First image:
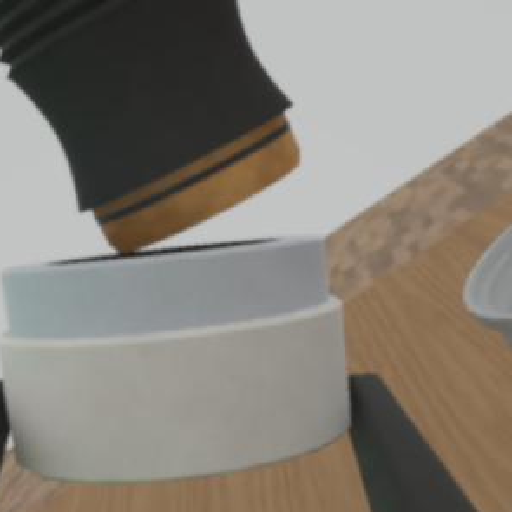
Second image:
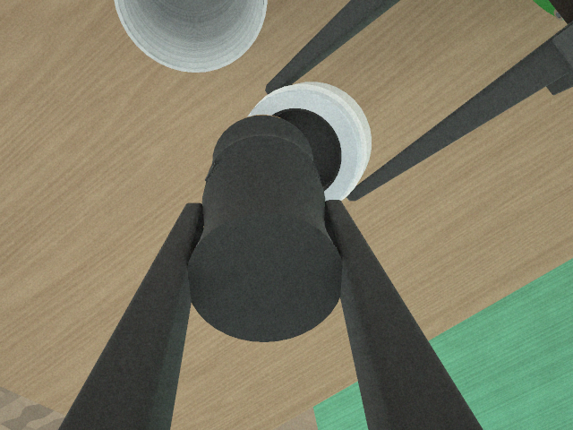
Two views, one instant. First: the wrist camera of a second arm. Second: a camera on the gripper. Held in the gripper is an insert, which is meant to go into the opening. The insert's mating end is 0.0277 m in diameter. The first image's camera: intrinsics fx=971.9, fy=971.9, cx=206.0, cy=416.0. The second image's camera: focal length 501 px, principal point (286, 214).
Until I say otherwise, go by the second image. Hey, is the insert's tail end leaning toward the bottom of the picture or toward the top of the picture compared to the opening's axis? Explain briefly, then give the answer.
Tip at (262, 155)
50 mm back along its center line: (264, 238)
If it were straight, that would be at (194, 197)
The difference has a component of 40.2 px toward the bottom of the picture
At about 4.2 px/mm, that's 40.2 / 4.2 = 9.6 mm
Its tail end leans asin(9.6 / 50) = 11° that way, so its tip points toward the top of the picture
Answer: down
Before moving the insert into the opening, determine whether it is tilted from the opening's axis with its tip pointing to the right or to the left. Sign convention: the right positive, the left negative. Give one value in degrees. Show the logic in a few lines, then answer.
Tip at (262, 155)
50 mm back along its center line: (264, 238)
If it were straight, that would be at (194, 197)
The difference has a component of 63.4 px to the right
At about 4.16 px/mm, that's 63.4 / 4.16 = 15.2 mm
Its tail end leans asin(15.2 / 50) = 18° that way, so its tip points to the left
Answer: -18
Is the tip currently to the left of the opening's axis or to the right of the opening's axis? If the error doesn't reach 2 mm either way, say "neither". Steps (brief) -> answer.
Tip at (262, 155), opening at (296, 155)
Gap along the axis ≈ 4.9 mm
Pushed straight in, it lands at (267, 152)
Its miss has a component of 28.5 px to the left
Scale that way ≈ 2.99 px/mm
Offset = 28.5 / 2.99 = 9.5 mm
Answer: left
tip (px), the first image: (208, 206)
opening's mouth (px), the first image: (162, 251)
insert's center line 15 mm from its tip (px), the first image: (156, 98)
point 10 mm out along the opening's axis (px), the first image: (153, 169)
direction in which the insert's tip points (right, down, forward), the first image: [0.44, 0.85, 0.29]
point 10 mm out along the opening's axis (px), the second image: (287, 161)
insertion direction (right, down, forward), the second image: [0.26, -0.29, 0.92]
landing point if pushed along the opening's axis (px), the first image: (211, 244)
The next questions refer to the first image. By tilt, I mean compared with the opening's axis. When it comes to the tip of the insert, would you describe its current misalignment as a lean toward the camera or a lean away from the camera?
Away
